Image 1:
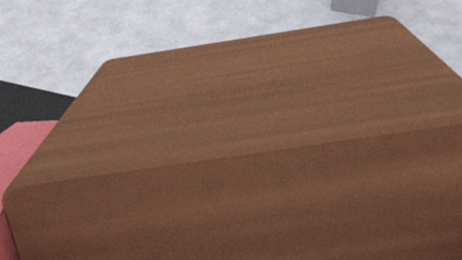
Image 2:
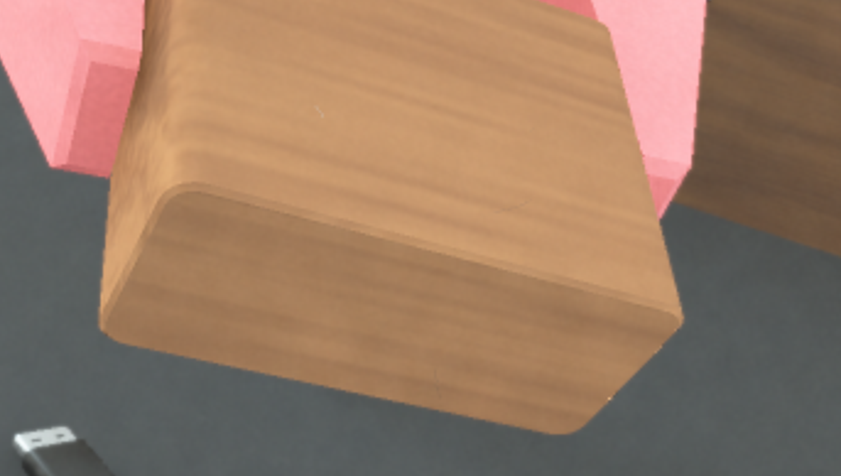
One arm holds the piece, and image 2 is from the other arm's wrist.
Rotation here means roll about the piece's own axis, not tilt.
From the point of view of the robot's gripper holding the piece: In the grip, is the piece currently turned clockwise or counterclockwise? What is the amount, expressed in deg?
Counterclockwise, 6.0°

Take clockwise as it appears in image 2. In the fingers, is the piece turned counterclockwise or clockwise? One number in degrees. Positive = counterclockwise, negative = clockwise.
-6.0

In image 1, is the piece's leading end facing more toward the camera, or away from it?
Away
